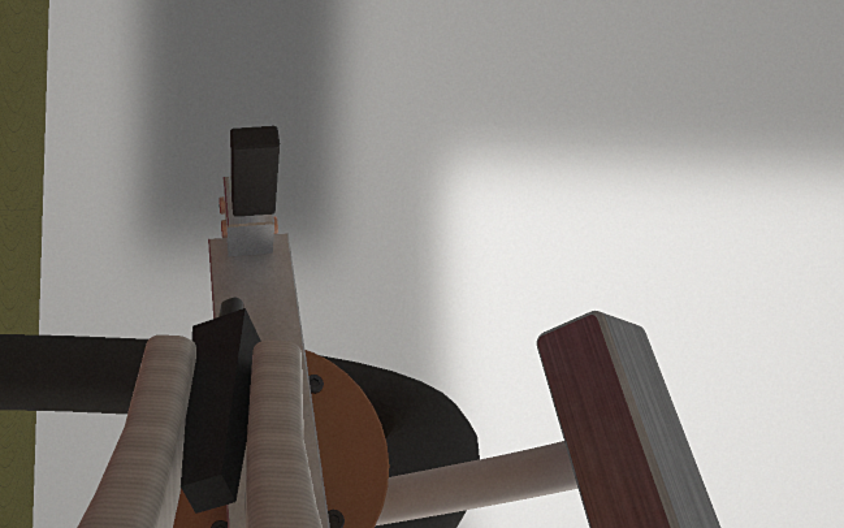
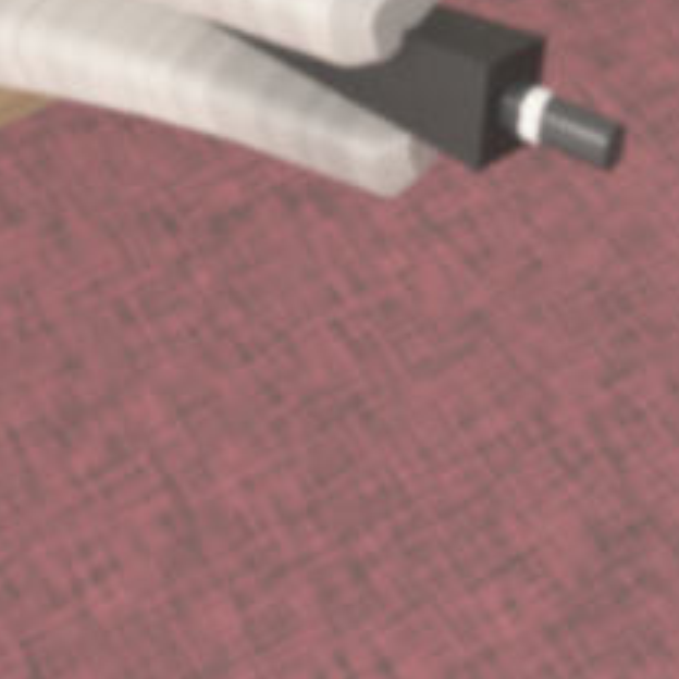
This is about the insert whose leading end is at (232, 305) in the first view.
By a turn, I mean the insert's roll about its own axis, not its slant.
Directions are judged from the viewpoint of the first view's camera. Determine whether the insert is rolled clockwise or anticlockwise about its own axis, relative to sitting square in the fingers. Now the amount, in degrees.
anticlockwise, 24.4°
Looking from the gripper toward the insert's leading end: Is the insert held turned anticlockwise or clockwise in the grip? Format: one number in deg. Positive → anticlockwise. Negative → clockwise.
+24.4
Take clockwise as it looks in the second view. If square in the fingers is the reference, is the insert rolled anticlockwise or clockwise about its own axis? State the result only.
clockwise
